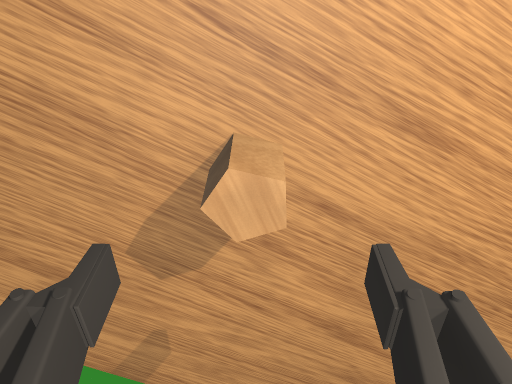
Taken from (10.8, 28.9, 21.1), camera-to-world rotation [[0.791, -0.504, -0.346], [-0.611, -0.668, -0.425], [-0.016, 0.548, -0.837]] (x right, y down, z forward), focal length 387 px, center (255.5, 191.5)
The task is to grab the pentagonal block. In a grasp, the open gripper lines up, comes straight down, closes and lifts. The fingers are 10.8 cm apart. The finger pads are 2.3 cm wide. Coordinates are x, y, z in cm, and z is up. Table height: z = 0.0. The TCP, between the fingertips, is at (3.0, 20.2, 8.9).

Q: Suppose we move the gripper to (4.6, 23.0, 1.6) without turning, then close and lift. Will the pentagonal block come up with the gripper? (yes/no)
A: no

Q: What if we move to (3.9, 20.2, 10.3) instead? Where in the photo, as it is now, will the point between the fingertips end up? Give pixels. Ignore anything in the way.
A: (257, 277)

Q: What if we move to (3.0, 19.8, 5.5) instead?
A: (248, 220)

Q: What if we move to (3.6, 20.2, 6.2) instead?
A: (254, 218)

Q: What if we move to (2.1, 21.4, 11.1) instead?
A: (199, 296)
